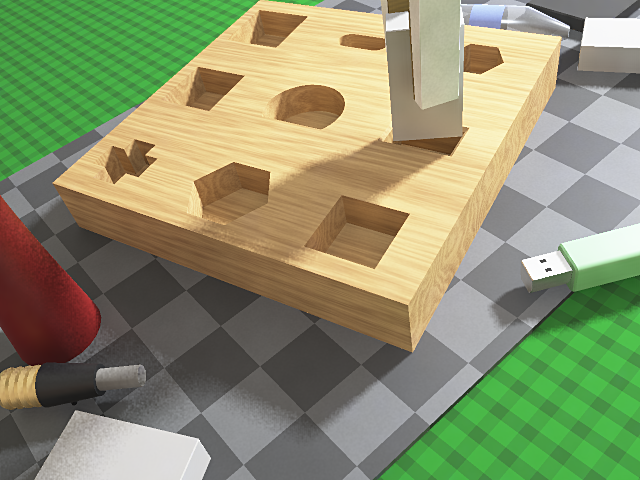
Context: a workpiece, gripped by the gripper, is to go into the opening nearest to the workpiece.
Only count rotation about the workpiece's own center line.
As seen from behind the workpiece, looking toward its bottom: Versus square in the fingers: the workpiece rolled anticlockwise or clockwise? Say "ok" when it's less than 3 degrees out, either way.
clockwise
